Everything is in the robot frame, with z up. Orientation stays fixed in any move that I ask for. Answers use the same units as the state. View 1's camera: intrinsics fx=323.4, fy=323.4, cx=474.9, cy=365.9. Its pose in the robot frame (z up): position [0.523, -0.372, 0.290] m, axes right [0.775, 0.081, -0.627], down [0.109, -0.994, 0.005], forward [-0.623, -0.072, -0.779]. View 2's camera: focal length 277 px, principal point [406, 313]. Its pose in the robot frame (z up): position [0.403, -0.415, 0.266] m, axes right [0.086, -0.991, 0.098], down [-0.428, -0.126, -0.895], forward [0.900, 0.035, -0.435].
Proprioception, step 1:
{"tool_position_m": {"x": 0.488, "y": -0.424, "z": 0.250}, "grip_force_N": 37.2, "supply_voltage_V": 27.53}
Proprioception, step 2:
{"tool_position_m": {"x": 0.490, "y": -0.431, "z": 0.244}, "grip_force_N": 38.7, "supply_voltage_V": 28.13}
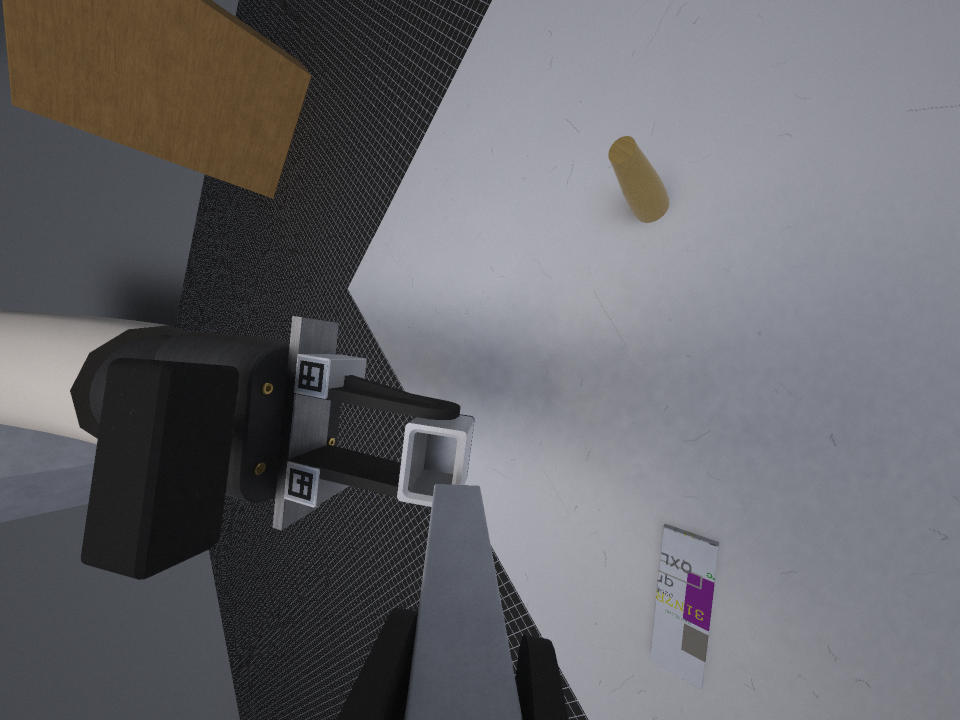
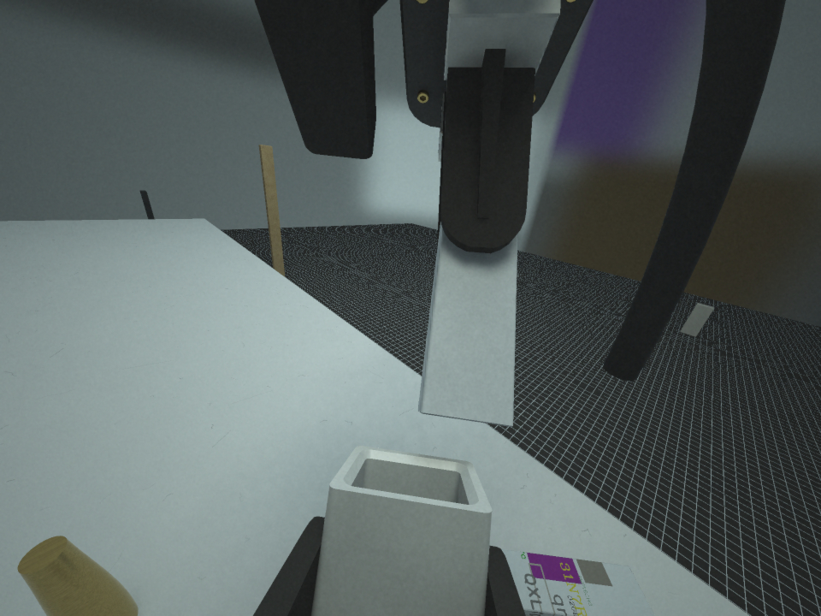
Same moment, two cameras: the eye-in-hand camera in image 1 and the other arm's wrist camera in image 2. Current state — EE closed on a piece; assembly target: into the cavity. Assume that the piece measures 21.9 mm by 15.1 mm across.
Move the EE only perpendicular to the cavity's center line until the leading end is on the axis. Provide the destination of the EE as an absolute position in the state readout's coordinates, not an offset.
{"x": 0.480, "y": -0.419, "z": 0.250}

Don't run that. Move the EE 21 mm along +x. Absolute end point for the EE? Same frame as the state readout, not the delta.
{"x": 0.511, "y": -0.431, "z": 0.244}
